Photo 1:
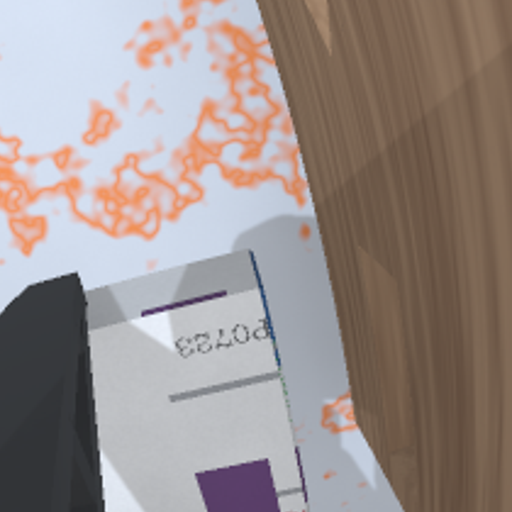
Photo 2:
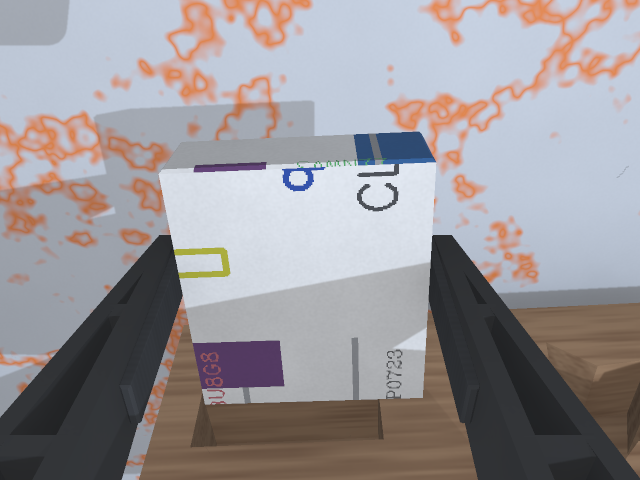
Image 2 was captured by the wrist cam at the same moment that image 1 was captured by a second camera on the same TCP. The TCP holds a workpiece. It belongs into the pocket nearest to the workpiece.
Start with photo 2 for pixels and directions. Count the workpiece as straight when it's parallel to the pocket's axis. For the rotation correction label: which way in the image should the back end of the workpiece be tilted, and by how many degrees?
Left, 2°

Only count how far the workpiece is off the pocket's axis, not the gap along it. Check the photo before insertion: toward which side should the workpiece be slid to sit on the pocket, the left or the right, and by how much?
The left, 8.0 mm

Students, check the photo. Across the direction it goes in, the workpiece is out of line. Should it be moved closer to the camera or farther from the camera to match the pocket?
Farther

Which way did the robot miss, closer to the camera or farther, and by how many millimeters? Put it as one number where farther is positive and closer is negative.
-7.7 mm

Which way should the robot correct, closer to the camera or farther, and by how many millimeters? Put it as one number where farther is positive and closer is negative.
+7.7 mm

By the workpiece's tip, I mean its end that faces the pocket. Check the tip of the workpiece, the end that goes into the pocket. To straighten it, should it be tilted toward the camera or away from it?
Away from it

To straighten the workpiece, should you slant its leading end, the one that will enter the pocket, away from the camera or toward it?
away
